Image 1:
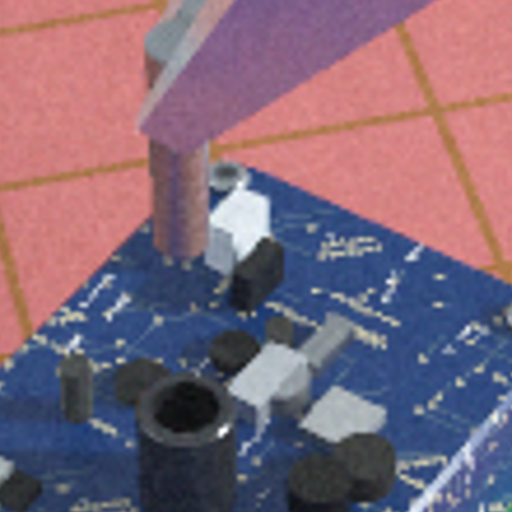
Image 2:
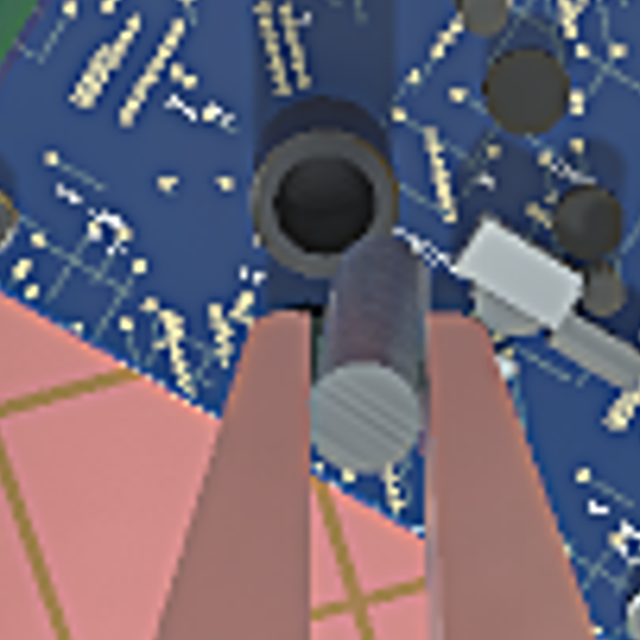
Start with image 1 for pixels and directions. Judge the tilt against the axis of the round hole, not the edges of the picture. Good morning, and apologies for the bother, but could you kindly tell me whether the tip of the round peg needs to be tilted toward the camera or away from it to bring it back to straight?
Toward

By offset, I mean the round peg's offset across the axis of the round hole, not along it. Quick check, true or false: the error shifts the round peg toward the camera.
False

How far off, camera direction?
3.7 mm too far from the camera.

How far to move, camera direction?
3.7 mm toward the camera.
